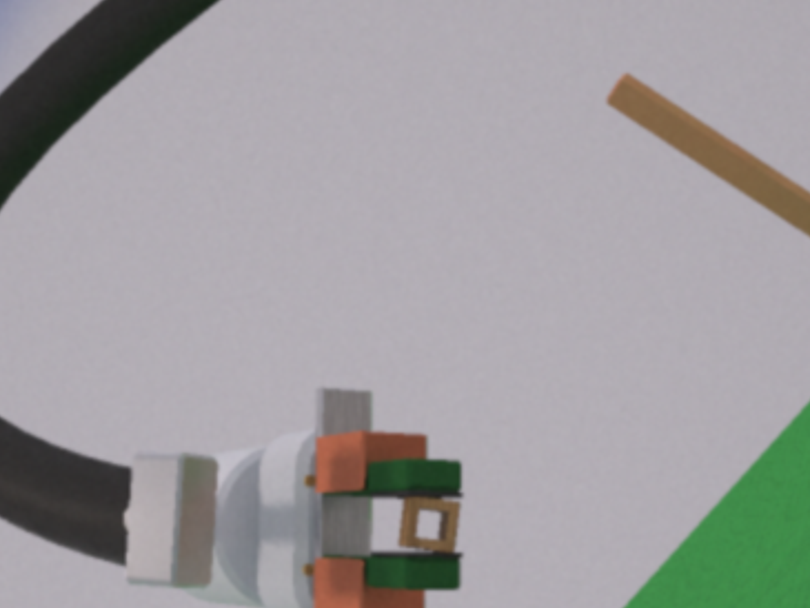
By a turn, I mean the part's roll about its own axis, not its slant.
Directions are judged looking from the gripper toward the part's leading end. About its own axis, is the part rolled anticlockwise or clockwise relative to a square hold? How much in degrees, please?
6° anticlockwise
